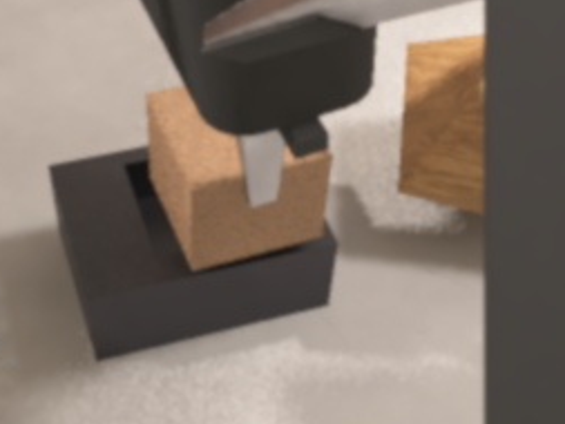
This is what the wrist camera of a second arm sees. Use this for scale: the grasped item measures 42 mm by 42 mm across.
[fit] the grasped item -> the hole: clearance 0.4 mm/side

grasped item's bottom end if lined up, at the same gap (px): [202, 182]
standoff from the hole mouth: 6.0 mm
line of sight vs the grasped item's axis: 44°

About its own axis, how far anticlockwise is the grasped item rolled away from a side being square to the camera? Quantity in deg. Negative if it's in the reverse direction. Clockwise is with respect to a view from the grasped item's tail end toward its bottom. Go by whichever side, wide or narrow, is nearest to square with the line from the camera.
22
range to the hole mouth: 33.2 cm
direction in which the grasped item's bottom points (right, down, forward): [-0.02, 0.62, 0.79]

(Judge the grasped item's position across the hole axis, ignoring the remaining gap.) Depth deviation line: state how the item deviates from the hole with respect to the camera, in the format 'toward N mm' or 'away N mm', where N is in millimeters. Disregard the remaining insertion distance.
toward 11.0 mm

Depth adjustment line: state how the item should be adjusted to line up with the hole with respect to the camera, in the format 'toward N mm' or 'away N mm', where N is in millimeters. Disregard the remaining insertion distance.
away 11.0 mm
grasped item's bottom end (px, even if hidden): [234, 207]
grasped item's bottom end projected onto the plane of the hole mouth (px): [233, 220]

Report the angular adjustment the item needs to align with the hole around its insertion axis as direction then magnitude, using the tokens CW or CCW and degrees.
CW 3

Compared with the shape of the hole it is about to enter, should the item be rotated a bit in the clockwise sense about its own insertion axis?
Yes

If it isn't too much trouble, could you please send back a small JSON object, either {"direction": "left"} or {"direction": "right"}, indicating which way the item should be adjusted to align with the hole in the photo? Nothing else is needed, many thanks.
{"direction": "left"}

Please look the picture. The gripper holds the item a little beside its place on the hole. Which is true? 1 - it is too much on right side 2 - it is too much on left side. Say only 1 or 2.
1
